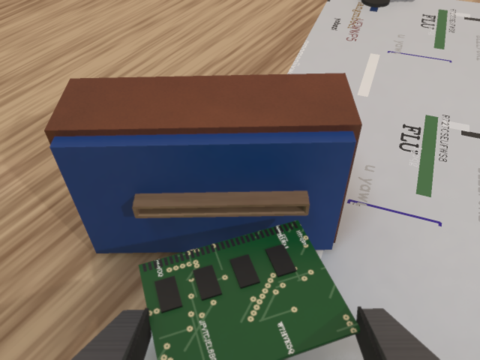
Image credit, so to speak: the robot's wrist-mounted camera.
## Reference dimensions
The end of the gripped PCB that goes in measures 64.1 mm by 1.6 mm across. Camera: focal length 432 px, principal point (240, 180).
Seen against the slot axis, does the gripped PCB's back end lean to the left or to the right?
Right
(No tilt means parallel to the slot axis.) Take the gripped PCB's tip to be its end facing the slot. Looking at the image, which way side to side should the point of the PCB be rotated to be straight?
Right
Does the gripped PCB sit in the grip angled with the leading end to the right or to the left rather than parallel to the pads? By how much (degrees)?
Left, 19°
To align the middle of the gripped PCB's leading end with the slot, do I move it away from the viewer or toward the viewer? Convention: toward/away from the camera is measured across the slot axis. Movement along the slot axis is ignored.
Toward
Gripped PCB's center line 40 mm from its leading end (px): (257, 335)
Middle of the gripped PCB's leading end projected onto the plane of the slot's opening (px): (222, 220)
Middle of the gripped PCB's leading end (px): (221, 242)
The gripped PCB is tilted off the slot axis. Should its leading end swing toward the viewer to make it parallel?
Yes
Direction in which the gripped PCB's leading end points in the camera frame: [-0.32, -0.65, 0.69]
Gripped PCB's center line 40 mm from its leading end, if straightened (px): (218, 343)
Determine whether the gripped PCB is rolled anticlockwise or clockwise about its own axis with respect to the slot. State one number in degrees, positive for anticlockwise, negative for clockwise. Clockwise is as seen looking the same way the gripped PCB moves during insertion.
0
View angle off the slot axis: 49°
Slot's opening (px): (221, 211)
